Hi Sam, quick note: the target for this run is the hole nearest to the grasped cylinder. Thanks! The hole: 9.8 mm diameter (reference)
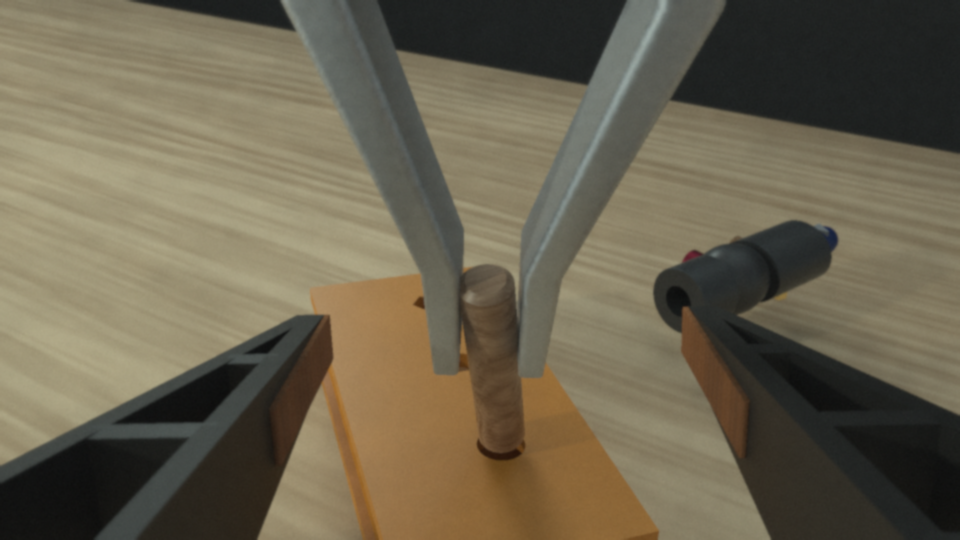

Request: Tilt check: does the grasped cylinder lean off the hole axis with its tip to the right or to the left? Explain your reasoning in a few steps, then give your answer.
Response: Tip at (501, 435)
30 mm back along its center line: (492, 341)
If it were straight, that would be at (507, 306)
The difference has a component of 13.7 px to the left
At about 5.61 px/mm, that's 13.7 / 5.61 = 2.4 mm
Its rear end leans asin(2.4 / 30) = 5° that way, so its tip points to the right
Answer: Right

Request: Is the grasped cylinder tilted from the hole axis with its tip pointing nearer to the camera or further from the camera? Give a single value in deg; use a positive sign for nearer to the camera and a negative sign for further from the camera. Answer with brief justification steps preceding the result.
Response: If it were straight, the grasped cylinder would be seen about 51° from end-on
It's seen about 33° from end-on
Its rear end leans 51 - 33 = 18° nearer to the camera, so its tip points further from the camera
Answer: -18

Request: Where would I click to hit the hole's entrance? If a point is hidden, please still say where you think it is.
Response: (501, 444)

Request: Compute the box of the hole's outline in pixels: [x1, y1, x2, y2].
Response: [476, 428, 525, 460]

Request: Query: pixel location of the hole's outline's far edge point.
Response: (501, 428)

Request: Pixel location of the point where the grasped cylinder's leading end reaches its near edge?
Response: (501, 450)

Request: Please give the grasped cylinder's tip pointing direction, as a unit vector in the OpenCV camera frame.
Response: [0.07, 0.68, 0.73]

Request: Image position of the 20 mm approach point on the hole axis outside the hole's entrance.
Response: (504, 361)

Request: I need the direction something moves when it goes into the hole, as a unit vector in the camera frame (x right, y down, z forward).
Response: [-0.02, 0.88, 0.48]

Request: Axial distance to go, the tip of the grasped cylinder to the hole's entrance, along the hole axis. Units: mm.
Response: 2.1 mm

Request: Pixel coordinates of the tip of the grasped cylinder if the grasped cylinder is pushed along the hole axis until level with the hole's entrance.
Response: (501, 444)
